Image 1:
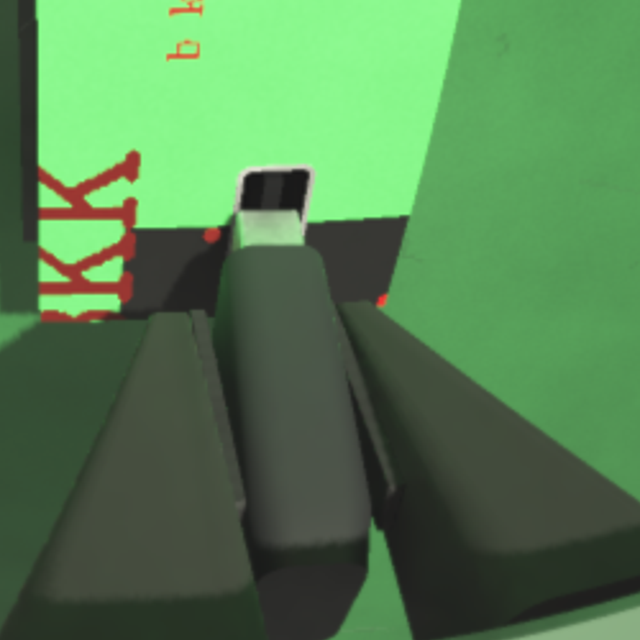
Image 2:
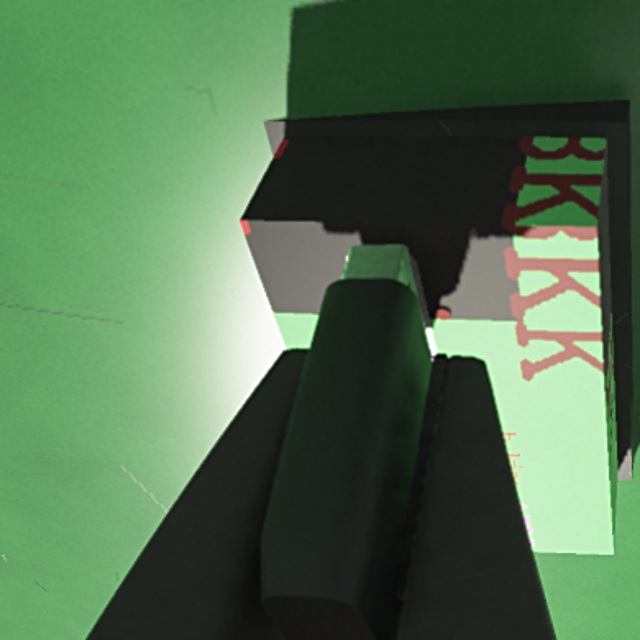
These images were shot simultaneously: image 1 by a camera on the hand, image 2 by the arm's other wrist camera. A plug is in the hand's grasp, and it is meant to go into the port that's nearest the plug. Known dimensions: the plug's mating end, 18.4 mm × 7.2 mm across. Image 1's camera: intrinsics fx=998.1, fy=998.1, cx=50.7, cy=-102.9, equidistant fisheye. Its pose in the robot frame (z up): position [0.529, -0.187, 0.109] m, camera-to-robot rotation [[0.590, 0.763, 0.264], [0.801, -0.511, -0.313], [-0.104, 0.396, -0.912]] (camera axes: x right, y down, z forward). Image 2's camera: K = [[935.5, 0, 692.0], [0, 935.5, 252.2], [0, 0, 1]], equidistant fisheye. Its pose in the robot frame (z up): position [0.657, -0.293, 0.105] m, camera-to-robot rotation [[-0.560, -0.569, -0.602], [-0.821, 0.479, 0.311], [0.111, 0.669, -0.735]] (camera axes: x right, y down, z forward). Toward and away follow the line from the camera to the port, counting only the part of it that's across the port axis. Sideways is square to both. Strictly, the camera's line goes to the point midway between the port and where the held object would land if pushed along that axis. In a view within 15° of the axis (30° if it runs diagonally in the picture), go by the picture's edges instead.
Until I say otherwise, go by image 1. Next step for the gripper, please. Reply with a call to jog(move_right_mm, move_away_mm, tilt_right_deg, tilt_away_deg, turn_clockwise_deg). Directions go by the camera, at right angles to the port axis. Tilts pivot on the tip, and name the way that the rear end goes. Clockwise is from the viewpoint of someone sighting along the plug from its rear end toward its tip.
jog(2.1, -3.6, 4, 1, 0)
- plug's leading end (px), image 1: (258, 266)
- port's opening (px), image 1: (267, 231)
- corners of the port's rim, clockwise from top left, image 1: (244, 171), (311, 168), (288, 284), (226, 288)
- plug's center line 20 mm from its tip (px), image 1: (275, 395)
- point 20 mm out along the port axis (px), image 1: (299, 357)
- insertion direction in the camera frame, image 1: [0.00, -0.40, 0.92]
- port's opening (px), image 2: (393, 311)
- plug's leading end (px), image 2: (391, 299)
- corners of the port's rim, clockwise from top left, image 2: (350, 255), (410, 257), (434, 361), (379, 358)
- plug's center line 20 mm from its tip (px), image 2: (365, 426)
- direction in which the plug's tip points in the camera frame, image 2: [-0.07, -0.67, 0.74]
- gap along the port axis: 2 mm
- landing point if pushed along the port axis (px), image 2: (394, 289)
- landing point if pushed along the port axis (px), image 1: (256, 255)

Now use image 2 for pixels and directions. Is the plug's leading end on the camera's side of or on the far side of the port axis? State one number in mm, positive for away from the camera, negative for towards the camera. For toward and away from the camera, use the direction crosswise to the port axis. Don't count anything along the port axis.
-4

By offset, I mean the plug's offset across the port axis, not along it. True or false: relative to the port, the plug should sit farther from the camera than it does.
True
